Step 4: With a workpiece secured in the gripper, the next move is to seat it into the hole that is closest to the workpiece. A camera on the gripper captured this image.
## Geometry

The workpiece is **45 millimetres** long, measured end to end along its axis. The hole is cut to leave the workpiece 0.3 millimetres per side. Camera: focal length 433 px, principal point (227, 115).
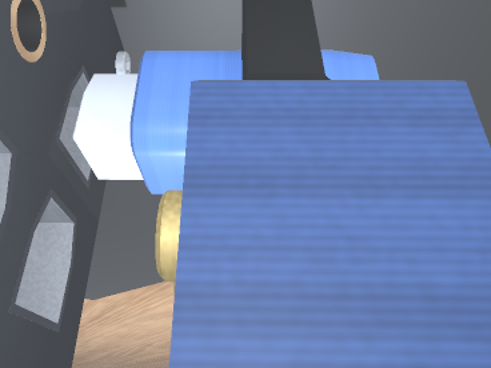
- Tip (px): (93, 124)
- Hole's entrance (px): (83, 124)
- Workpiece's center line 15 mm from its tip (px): (182, 124)
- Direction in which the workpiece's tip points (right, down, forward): [-1.00, 0.00, 0.02]
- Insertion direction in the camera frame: [-1.00, 0.00, 0.02]
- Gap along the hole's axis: 2 mm
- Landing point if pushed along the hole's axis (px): (83, 124)
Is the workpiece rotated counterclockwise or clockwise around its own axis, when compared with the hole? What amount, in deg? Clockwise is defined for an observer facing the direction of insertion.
0.0°
